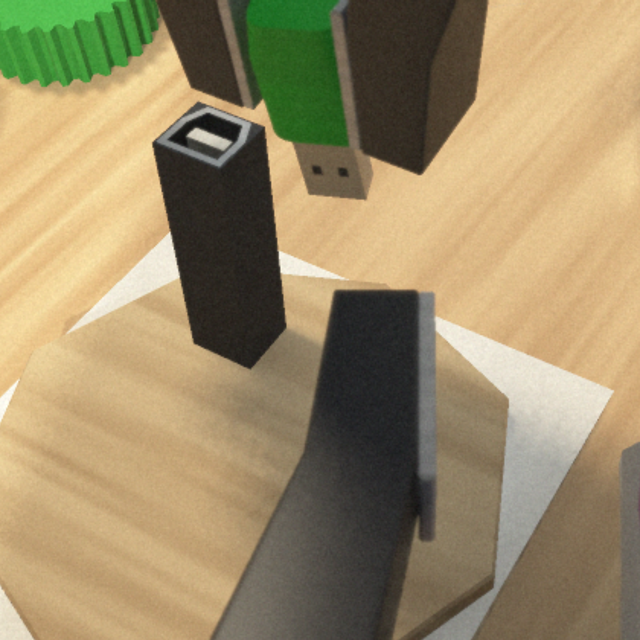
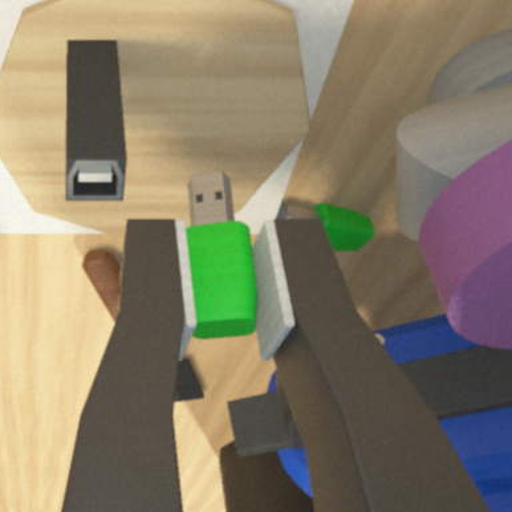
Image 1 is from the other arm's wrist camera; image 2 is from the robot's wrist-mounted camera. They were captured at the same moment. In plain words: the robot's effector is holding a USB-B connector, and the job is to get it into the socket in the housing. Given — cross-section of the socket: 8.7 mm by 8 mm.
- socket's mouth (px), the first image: (208, 134)
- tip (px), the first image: (343, 176)
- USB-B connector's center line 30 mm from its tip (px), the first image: (298, 4)
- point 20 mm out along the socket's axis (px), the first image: (188, 7)
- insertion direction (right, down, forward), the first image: [-0.02, 0.63, 0.78]
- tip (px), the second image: (208, 182)
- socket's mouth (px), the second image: (95, 180)
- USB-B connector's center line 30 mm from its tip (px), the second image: (222, 326)
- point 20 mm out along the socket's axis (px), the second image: (98, 257)
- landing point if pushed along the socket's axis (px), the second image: (208, 178)
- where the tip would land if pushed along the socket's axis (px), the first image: (344, 183)

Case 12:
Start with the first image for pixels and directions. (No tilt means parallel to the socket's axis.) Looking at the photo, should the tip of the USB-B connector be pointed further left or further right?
It should be pointed further left.

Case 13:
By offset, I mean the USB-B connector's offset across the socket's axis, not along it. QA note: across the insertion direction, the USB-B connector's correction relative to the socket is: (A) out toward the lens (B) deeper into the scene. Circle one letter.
B

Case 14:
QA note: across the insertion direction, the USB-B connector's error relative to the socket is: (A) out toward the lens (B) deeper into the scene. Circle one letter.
A

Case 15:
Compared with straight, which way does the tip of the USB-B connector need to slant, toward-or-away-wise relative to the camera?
Toward the camera

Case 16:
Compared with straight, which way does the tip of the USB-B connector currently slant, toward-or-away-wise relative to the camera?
Away from the camera

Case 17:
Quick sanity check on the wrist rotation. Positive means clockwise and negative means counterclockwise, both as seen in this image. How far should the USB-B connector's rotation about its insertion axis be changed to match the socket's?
17°

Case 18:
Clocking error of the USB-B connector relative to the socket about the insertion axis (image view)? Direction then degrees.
CCW 17 deg

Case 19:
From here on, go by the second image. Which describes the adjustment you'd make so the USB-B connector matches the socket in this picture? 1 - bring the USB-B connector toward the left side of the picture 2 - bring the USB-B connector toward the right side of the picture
1

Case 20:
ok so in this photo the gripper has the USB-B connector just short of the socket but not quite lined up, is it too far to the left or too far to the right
too far to the right

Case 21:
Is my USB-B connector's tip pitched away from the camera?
No.

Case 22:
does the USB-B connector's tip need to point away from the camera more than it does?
yes
